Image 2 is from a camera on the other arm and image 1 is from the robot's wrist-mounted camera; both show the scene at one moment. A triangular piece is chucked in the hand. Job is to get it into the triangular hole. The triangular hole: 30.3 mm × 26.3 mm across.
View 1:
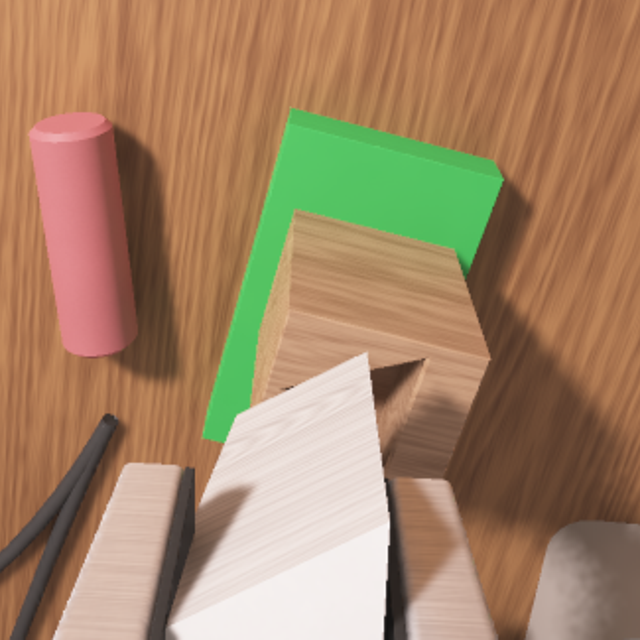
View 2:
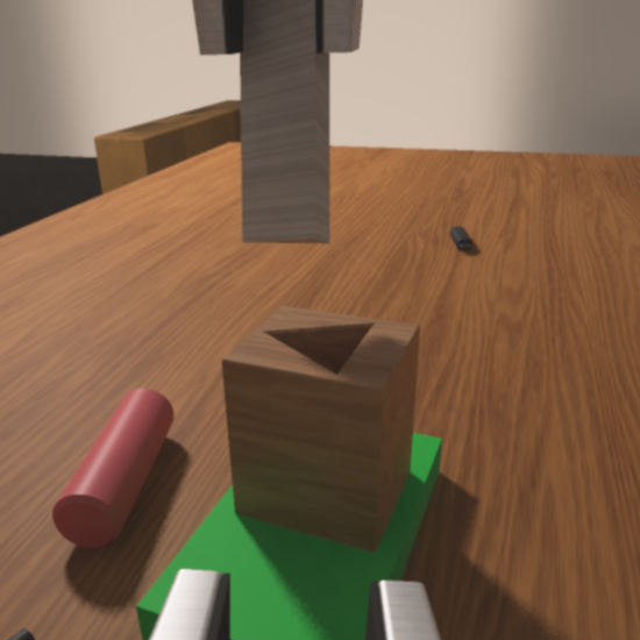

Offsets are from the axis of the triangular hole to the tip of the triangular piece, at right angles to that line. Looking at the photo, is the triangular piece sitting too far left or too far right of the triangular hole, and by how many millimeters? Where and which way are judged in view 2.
Too far left, 7.6 mm

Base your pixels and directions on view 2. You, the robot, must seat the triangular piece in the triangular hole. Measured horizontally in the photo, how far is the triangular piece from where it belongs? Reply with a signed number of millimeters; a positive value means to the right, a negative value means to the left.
-7.6 mm

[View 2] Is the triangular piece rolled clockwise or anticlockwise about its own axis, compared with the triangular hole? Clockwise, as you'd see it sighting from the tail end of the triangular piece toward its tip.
Anticlockwise

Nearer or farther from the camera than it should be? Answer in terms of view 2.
farther

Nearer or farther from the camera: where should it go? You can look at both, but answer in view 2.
nearer

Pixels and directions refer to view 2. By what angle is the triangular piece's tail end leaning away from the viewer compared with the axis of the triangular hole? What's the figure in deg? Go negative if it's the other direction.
21

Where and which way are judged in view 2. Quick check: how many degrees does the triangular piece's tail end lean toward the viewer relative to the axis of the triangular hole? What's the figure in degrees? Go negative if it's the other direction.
-21
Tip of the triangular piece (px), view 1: (320, 421)
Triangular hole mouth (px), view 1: (364, 410)
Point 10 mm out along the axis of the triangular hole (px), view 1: (366, 440)
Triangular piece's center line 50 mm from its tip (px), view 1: (310, 540)
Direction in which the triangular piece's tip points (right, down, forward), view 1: [0.07, 0.00, 1.00]
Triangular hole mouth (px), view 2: (325, 341)
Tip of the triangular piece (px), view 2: (295, 241)
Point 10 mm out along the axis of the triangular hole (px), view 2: (325, 307)
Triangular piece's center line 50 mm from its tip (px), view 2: (294, 53)
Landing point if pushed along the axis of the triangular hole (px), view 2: (297, 318)
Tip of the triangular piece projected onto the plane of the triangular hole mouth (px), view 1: (320, 350)
